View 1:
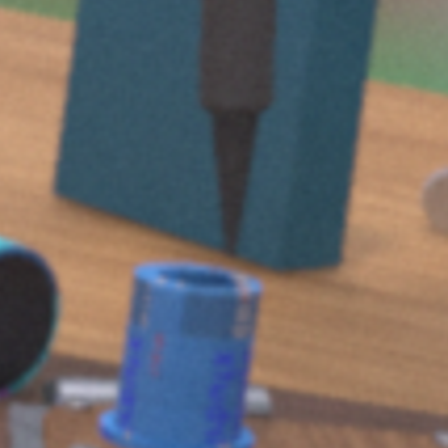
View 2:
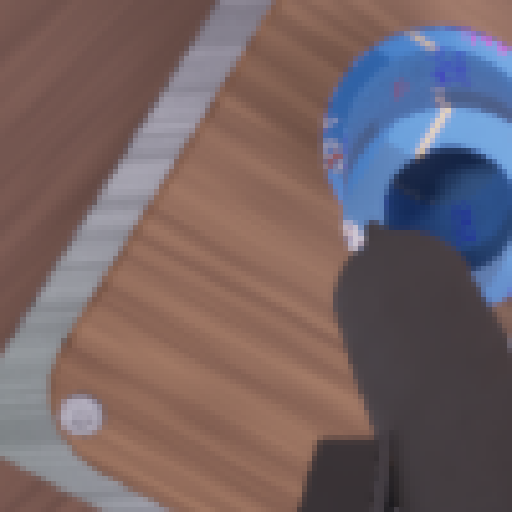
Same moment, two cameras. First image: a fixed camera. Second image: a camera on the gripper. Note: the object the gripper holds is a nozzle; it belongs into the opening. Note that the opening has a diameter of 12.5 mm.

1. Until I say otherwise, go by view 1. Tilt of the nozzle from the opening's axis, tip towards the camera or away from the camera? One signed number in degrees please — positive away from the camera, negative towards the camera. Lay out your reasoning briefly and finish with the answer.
If it were straight, the nozzle would be seen about 79° from end-on
It's seen about 81° from end-on
Its back end leans 81 - 79 = 2° away from the camera, so its tip points towards the camera
Answer: -2

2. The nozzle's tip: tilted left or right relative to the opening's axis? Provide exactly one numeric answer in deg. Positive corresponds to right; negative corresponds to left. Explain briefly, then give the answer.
Tip at (230, 256)
30 mm back along its center line: (237, 56)
If it were straight, that would be at (258, 59)
The difference has a component of 21.3 px left
At about 6.59 px/mm, that's 21.3 / 6.59 = 3.2 mm
Its back end leans asin(3.2 / 30) = 6° that way, so its tip points right
Answer: 6

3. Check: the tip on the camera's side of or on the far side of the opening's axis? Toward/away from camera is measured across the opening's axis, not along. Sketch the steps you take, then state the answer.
View 1: tip at (230, 256), opening at (198, 278)
View 2: tip at (373, 228), opening at (451, 211)
Let g be the gap along the axis, d the offset away from view 1's camera, and s the offset to the right in view 1
s ≈ 4.4 mm
In view 1 it looks 3.8 mm out along the axis: 0.98 g + 0.2 d = 3.8
In view 2 it looks -7.1 mm across the axis (right is positive): 0.68 d - 0.73 s = -7.1
Solving: g = 5.0 mm, d = -5.7 mm
Answer: Camera's side

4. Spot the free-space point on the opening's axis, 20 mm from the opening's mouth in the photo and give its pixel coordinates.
(216, 148)

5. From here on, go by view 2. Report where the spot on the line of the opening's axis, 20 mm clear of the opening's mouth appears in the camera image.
(462, 283)

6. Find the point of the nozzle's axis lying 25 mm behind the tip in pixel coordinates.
(407, 306)

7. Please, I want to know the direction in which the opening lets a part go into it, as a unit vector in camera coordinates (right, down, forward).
[-0.07, -0.30, 0.95]

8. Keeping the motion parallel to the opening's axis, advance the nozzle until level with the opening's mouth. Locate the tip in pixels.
(372, 211)

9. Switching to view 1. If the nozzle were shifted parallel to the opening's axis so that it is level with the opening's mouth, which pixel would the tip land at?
(225, 289)

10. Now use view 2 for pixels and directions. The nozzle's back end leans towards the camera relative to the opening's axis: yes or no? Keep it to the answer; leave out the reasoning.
Yes
